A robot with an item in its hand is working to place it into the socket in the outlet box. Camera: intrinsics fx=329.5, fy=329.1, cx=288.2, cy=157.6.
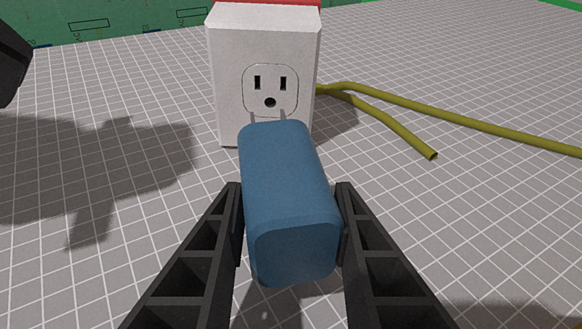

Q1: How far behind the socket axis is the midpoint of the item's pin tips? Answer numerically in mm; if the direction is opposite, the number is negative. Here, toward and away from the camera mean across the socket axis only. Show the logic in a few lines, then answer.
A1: Tip at (267, 126), socket at (270, 92)
Gap along the axis ≈ 29.5 mm
Pushed straight in, it lands at (270, 92)
Its miss has a component of 0.2 px away from the viewer
Scale that way ≈ 1.76 px/mm
Offset = 0.2 / 1.76 = 0.1 mm
=> 0.1

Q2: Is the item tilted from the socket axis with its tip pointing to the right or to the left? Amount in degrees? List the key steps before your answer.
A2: Tip at (267, 126)
50 mm back along its center line: (287, 214)
If it were straight, that would be at (259, 215)
The difference has a component of 27.1 px to the right
At about 3.11 px/mm, that's 27.1 / 3.11 = 8.7 mm
Its back end leans asin(8.7 / 50) = 10° that way, so its tip points to the left
=> 10 degrees left

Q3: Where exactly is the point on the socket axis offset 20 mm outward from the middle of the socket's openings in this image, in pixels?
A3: (268, 114)

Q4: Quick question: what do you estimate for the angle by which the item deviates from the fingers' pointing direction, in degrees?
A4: 10

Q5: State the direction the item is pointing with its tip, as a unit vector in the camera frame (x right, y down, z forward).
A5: [-0.17, -0.64, 0.75]

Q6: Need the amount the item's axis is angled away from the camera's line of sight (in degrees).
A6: 35

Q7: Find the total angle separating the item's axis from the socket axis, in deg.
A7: 10
